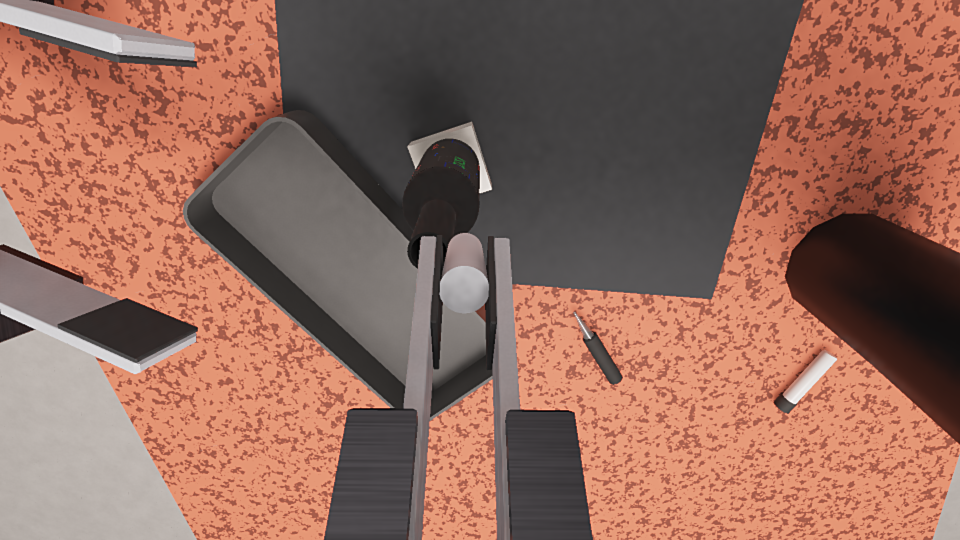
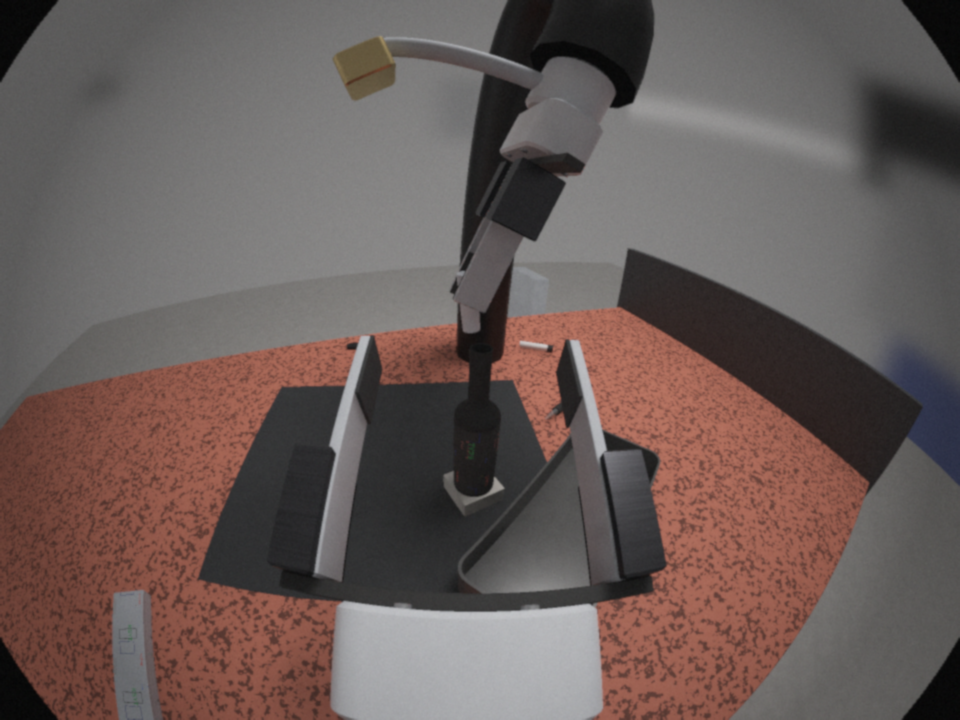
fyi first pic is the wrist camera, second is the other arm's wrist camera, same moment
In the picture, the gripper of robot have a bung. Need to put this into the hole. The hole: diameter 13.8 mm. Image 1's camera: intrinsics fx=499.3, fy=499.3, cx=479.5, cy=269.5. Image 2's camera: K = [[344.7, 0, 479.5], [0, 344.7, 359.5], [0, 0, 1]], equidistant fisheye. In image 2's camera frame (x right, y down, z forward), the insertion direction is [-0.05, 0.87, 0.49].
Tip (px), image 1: (465, 249)
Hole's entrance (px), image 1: (428, 252)
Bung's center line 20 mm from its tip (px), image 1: (464, 266)
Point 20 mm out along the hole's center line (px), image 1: (423, 274)
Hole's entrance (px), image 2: (481, 348)
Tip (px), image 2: (471, 329)
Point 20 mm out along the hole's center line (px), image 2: (483, 321)
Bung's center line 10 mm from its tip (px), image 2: (470, 316)
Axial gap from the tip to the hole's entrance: 8.5 mm
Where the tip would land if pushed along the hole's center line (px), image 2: (471, 339)
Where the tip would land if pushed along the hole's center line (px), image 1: (465, 241)
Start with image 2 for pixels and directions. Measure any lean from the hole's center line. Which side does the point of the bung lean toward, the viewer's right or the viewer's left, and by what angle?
The viewer's right, 7°
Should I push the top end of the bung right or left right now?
Right
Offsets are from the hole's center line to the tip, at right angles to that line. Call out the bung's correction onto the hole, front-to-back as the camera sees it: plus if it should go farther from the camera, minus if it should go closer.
-12.4 mm
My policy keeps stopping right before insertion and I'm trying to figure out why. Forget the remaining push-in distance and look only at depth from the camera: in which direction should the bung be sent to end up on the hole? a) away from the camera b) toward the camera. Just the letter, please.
b
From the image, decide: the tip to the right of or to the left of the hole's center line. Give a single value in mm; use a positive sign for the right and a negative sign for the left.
-7.8
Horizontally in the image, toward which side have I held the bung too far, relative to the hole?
The left.
